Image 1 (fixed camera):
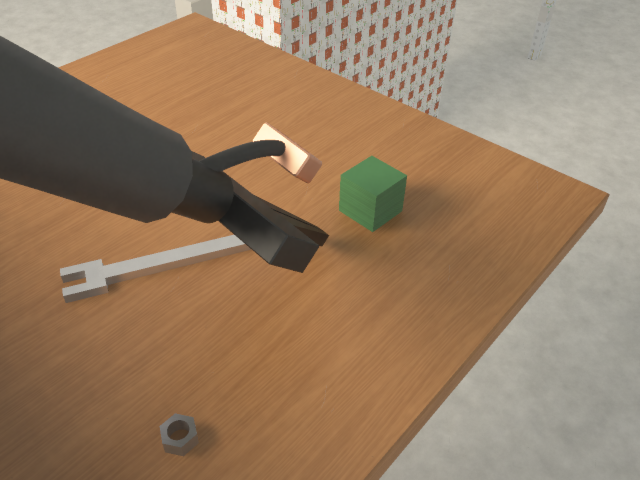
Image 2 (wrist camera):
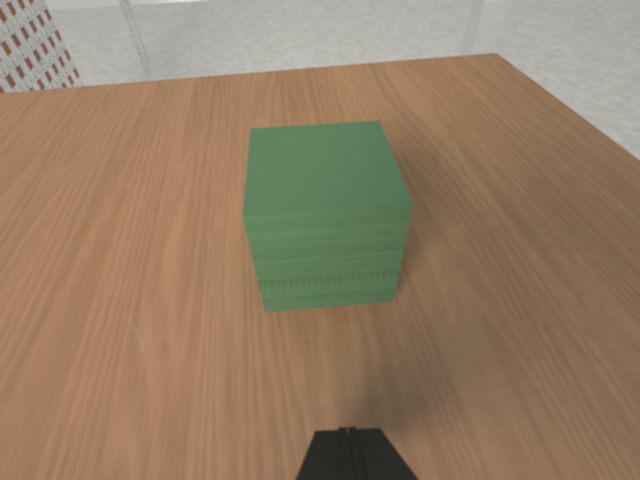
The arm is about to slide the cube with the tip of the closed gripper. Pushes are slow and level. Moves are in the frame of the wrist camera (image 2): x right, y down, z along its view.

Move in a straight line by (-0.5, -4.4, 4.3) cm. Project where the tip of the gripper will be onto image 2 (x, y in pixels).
(325, 268)

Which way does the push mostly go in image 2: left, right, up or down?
up

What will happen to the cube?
It slides along with almost no turn.

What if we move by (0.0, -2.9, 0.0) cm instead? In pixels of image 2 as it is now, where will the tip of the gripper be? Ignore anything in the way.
(348, 337)

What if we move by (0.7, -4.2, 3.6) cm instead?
(359, 275)

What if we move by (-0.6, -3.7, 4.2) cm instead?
(324, 288)

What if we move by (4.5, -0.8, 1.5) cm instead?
(493, 395)

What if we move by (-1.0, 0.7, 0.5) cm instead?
(308, 465)
